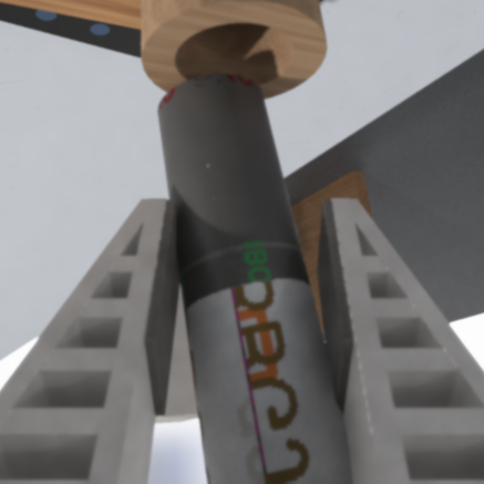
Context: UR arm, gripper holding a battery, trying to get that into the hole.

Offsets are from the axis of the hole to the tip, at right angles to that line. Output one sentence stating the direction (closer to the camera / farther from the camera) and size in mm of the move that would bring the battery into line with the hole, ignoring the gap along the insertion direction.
Move it 13.4 mm closer to the camera.
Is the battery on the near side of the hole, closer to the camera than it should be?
No
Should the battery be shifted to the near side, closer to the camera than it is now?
Yes
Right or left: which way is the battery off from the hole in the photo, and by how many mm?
Left, 5.3 mm
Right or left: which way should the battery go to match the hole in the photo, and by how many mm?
Right, 5.3 mm
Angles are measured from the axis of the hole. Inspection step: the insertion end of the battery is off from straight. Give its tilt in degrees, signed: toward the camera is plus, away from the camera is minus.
-3°
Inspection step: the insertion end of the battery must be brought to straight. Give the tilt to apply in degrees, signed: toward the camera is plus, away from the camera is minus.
3°
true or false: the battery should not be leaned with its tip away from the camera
true
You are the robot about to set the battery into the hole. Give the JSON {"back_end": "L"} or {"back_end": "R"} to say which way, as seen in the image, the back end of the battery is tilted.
{"back_end": "R"}
